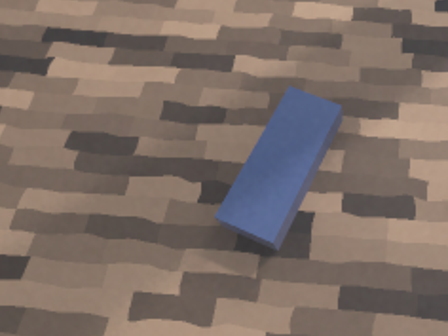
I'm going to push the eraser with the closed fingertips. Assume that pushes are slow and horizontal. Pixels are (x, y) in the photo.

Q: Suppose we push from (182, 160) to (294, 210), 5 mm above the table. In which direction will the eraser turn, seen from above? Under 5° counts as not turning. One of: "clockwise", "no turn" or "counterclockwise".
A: counterclockwise
